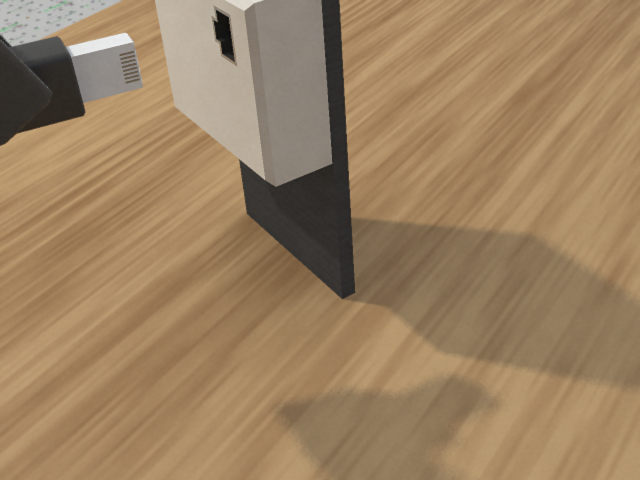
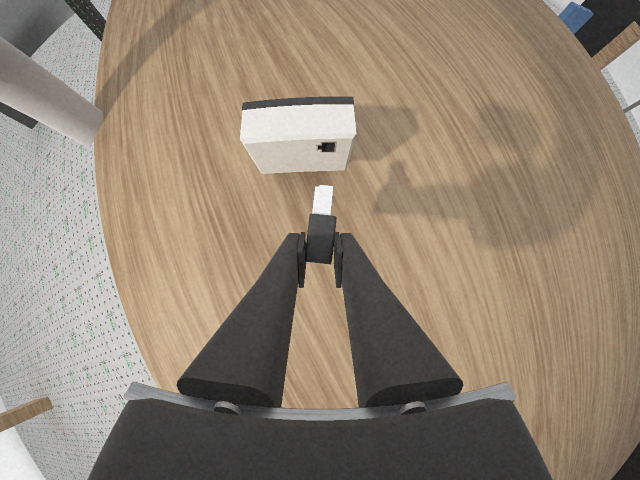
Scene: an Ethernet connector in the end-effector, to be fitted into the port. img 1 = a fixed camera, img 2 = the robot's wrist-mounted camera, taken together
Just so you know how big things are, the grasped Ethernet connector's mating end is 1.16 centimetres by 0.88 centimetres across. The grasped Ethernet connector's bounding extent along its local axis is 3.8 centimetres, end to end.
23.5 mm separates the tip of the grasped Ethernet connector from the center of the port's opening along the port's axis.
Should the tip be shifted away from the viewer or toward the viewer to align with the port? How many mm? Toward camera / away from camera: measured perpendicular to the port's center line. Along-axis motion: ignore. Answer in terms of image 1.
Toward, 1.8 mm
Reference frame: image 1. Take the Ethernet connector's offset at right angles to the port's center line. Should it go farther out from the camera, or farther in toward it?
Farther in toward the camera, 1.8 mm.
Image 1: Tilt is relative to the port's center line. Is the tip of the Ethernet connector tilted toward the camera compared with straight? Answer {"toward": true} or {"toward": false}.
{"toward": true}
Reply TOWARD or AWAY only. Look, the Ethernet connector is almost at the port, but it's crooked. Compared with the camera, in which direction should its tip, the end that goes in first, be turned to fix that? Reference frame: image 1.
AWAY
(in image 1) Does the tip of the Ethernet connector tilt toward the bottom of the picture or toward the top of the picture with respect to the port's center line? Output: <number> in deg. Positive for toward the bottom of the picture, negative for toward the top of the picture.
3
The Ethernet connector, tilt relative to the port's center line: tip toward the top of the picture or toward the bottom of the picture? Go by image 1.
Down
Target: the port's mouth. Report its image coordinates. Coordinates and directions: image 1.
(225, 36)
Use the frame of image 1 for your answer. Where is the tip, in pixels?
(135, 60)
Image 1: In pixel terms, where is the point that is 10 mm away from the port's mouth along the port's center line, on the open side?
(189, 47)
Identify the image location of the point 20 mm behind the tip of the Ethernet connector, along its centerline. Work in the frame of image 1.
(51, 80)
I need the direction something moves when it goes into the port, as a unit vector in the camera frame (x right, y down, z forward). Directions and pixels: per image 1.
[0.83, -0.38, 0.41]
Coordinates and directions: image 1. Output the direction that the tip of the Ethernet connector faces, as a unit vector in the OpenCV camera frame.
[0.90, -0.31, 0.31]
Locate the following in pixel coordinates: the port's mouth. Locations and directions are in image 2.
(328, 147)
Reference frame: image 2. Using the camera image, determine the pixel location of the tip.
(326, 188)
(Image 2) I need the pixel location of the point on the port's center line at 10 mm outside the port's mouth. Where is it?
(329, 164)
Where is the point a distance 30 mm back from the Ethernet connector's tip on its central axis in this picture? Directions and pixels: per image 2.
(319, 247)
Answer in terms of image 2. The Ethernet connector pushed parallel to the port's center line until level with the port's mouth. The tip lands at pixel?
(324, 147)
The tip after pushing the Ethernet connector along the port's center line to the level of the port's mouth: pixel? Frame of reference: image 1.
(221, 33)
